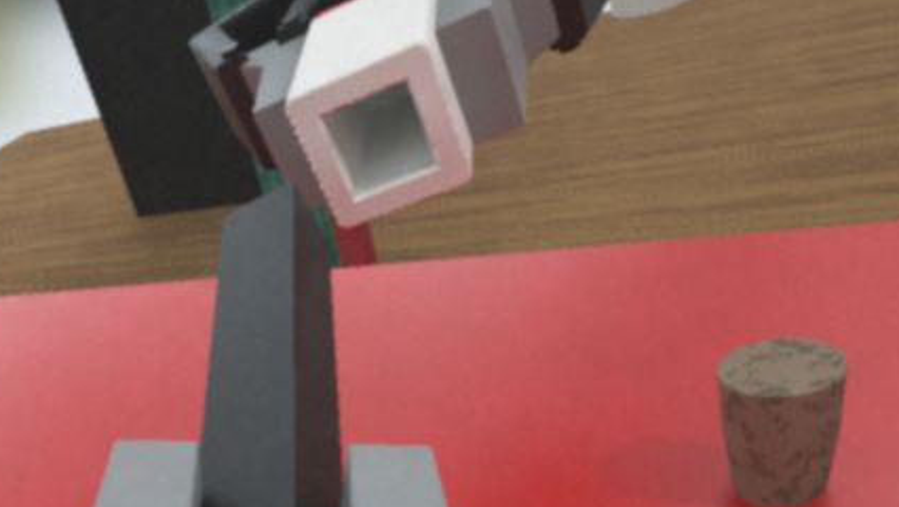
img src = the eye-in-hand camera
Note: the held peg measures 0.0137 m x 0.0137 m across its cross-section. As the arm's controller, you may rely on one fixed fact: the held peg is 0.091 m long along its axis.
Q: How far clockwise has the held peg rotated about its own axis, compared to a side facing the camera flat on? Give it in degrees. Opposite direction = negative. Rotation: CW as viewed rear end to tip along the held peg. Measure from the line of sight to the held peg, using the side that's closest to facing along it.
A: -30
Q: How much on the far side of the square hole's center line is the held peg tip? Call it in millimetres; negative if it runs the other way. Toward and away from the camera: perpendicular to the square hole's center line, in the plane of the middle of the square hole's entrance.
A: 14.4
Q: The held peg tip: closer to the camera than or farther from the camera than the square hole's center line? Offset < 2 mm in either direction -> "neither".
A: Farther
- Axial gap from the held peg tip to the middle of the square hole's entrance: 11.1 mm
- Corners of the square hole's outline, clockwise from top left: [320, 118], [406, 81], [437, 165], [355, 198]
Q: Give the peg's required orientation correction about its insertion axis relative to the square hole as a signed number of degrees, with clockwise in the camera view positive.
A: 3°
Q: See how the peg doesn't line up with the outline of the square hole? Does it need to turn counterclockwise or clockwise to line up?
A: clockwise
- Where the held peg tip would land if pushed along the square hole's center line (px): [285, 201]
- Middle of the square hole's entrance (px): [379, 142]
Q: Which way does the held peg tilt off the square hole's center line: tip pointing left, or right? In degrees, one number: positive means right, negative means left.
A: -7
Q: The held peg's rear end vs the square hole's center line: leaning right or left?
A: Right
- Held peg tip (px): [277, 230]
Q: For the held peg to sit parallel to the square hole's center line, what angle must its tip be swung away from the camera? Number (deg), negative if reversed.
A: -1
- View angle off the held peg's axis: 28°
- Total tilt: 7°
